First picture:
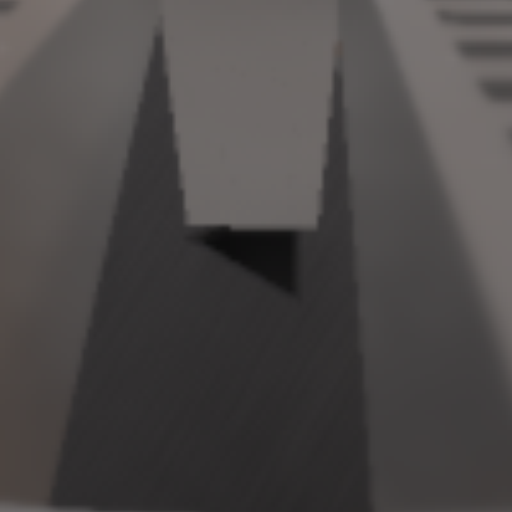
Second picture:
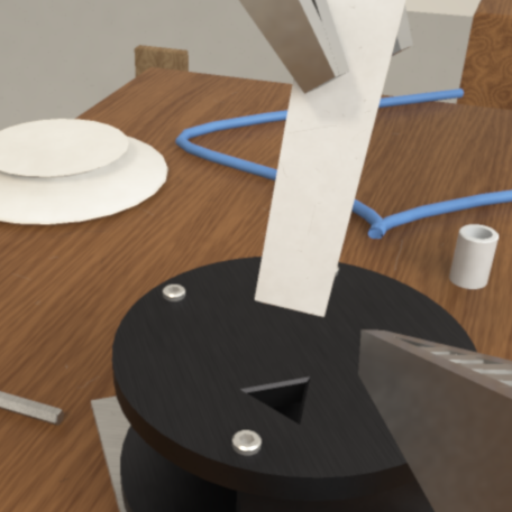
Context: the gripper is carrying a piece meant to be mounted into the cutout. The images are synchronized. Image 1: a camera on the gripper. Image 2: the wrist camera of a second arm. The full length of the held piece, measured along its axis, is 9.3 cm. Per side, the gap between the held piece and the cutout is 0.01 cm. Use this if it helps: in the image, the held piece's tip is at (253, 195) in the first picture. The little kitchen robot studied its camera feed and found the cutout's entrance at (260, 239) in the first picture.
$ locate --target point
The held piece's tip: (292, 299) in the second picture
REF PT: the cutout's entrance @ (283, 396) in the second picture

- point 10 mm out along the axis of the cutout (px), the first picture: (258, 225)
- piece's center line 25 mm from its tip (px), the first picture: (252, 116)
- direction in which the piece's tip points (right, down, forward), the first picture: [0.00, 0.54, 0.84]
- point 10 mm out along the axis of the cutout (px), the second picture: (285, 365)
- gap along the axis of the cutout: 2.94 cm
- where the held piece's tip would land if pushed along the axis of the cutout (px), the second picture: (283, 396)
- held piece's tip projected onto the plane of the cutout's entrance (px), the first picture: (260, 238)

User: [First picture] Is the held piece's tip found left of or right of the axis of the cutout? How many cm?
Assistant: 0.00 cm

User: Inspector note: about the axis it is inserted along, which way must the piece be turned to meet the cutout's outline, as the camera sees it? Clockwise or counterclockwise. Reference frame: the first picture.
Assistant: clockwise

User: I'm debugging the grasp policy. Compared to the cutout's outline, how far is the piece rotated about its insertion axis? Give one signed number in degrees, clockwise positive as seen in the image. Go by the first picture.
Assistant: -29°

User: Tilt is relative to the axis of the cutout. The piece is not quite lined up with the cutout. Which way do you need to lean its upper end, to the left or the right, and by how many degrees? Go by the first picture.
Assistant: To the left, 2°

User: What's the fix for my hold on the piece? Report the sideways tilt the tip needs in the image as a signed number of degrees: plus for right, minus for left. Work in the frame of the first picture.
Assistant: 2°

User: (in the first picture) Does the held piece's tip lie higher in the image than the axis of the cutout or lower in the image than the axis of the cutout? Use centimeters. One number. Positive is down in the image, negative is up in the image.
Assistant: -0.01

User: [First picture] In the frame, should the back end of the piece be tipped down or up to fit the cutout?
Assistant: down

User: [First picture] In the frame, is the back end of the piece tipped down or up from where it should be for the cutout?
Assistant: up
